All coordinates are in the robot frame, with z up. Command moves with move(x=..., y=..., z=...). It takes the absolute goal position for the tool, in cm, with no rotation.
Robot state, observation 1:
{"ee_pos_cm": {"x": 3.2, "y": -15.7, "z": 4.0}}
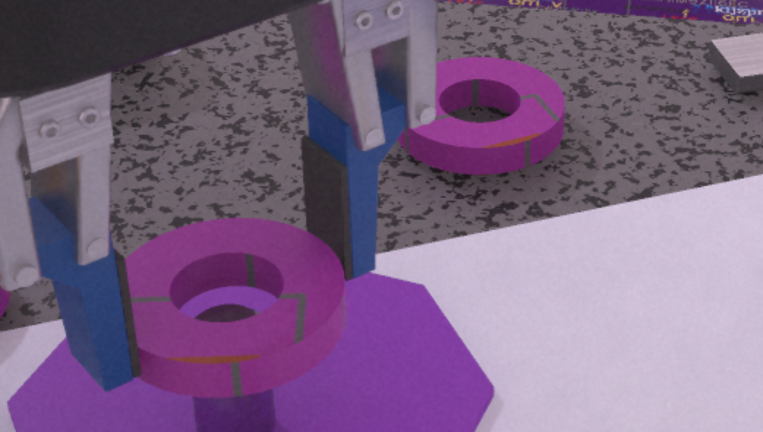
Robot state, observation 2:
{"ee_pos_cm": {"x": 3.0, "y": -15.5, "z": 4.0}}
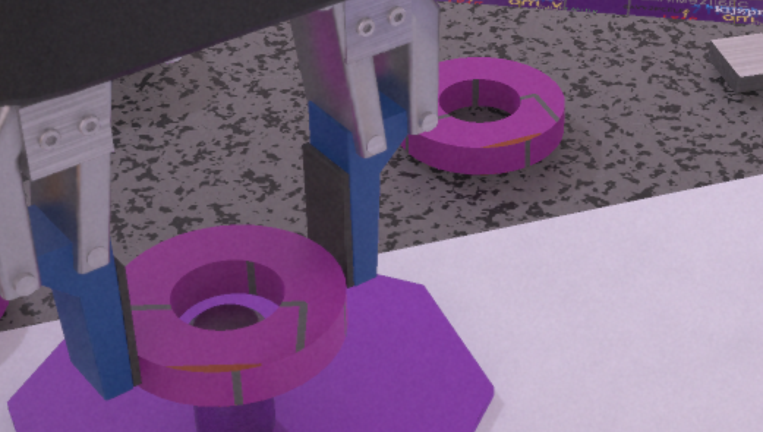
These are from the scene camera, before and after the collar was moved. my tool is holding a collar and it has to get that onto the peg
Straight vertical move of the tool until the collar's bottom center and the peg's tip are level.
move(x=3.0, y=-15.5, z=3.9)
